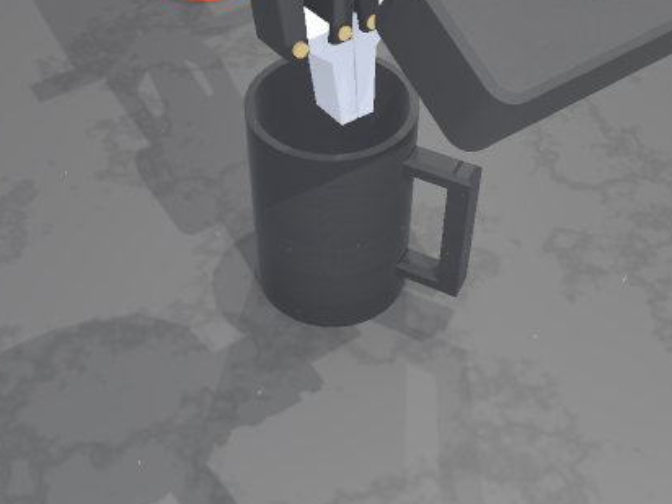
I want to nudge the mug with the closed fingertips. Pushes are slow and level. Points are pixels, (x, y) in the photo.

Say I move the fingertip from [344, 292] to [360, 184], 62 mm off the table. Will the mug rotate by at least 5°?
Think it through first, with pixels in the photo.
In the photo, it goes mostly up.
The center of mass is at [345, 205]. Projected to the push's height, it's at [345, 175].
The push's line passes right of the center of mass.
Pushing up, right of the center of mass, turns it counterclockwise.
Answer: Yes.
